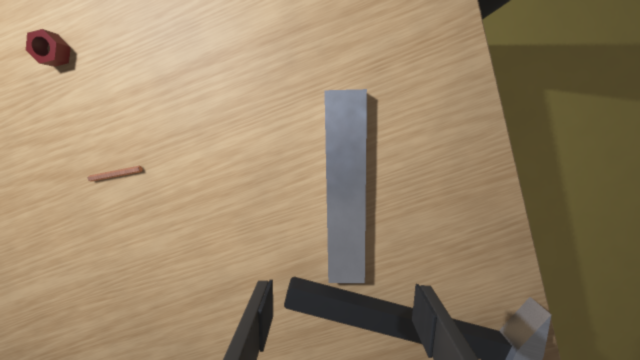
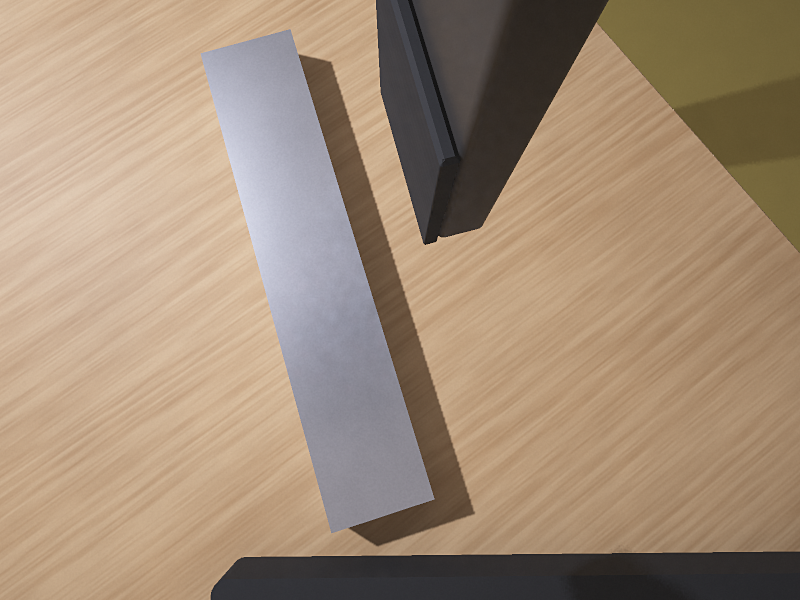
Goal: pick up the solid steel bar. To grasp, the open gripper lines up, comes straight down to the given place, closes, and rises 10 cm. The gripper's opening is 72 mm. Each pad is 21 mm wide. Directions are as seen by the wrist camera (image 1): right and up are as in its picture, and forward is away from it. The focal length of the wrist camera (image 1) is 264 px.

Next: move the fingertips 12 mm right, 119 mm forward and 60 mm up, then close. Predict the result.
It's held firmly, and lifts cleanly.

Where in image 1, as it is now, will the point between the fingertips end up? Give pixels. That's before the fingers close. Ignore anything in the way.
[344, 181]

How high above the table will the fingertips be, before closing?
7 mm

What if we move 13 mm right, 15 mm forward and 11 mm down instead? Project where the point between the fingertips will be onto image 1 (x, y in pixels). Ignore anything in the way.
[363, 307]
